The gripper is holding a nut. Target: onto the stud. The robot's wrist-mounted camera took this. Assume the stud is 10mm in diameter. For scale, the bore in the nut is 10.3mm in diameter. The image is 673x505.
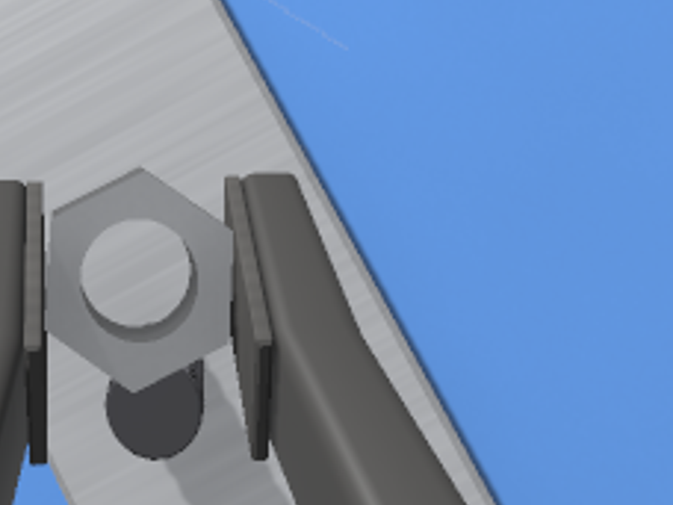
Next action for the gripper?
Swing the nut's rear end 5.5 degrees to the left and 2.1 degrees toward the bottom of the picture, pivoting on its leading end. Move the nut 1.1 mm to the right and 15.3 mm toward the bottom of the picture. Then guide it straight on.
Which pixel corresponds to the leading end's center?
(134, 268)
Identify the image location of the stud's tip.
(154, 409)
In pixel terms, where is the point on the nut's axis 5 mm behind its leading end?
(137, 275)
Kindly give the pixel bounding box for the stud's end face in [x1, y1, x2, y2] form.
[106, 358, 202, 460]
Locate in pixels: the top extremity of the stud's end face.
(153, 358)
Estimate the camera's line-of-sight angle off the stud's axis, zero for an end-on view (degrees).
14.0 degrees
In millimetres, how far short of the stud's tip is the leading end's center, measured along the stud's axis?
Can't tell exactly from nearly end-on: about 9 to 26 mm. A side view would help.
